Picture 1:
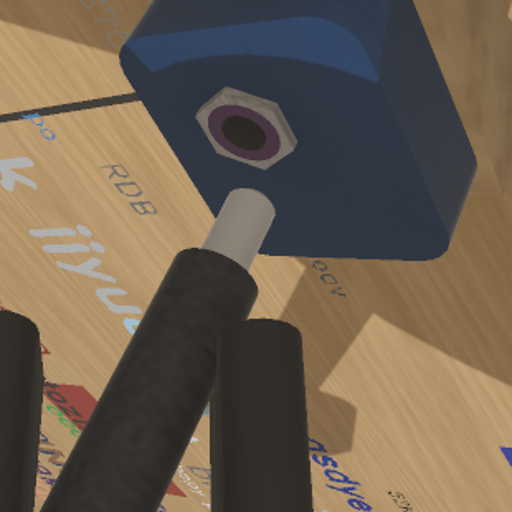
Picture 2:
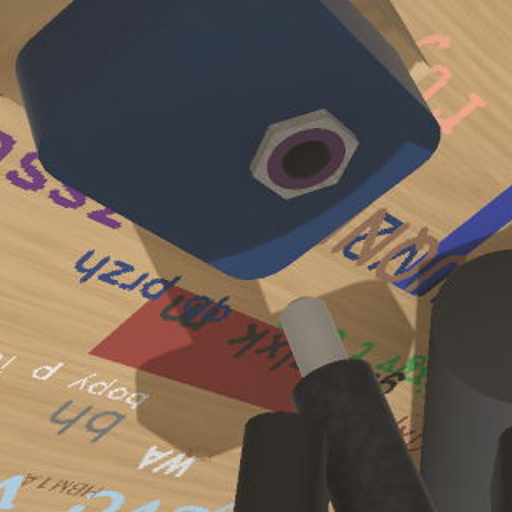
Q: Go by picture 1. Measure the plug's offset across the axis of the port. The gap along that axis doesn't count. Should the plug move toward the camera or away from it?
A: away

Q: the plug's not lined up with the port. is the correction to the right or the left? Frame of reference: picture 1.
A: to the left
